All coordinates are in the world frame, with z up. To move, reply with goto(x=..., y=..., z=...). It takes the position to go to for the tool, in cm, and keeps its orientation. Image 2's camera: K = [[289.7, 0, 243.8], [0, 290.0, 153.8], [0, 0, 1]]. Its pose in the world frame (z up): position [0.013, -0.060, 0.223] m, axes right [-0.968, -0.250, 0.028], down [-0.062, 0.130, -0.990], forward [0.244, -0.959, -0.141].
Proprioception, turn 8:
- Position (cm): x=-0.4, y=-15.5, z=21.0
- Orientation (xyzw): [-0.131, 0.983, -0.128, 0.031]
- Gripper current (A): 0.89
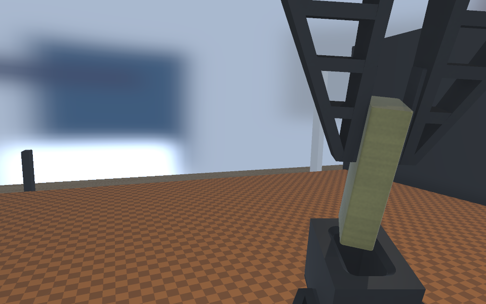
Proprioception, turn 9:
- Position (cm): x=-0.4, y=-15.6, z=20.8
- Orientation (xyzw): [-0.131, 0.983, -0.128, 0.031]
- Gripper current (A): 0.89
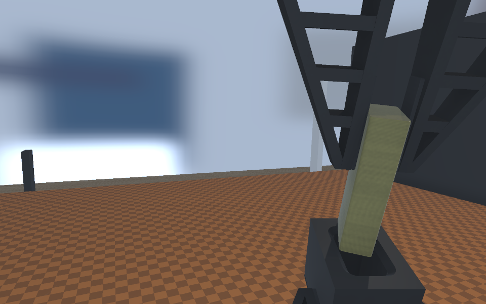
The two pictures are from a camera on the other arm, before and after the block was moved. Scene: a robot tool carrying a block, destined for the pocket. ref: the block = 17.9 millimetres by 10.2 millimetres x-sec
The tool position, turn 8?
x=-0.4, y=-15.5, z=21.0
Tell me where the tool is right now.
x=-0.4, y=-15.6, z=20.8
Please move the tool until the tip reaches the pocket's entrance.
goto(x=-0.5, y=-15.1, z=20.6)
